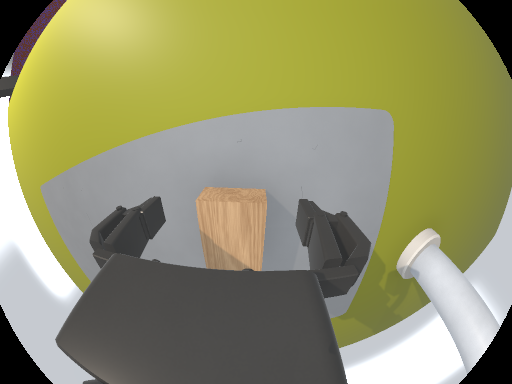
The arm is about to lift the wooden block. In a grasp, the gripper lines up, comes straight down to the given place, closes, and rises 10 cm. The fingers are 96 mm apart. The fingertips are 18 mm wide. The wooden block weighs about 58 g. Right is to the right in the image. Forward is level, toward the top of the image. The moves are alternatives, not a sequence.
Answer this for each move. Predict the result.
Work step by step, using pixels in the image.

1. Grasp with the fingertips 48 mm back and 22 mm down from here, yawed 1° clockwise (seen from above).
Open fingertips: [185, 241] and [286, 246]
Their height above the table: 7 mm
Way in: clear.
The fingers overlap it by 18 mm from their tips.
Width at the pads: 49 mm
Once gripped, the pads press on it head-on.
Weight: about 58 g
Center of mass: [233, 235], 16 mm horizontally from the middle of where it's gripped
The pads can hold that.
Answer: It's held firmly, and lifts cleanly.

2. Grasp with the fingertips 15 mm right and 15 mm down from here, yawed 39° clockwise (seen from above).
Open fingertips: [196, 163] and [294, 234]
Their height above the table: 15 mm
Way in: clear.
The fingers overlap it by 11 mm from their tips.
They meet a corner or a slope.
That's too steep for friction to hold.
Answer: It slips out as the fingers close.
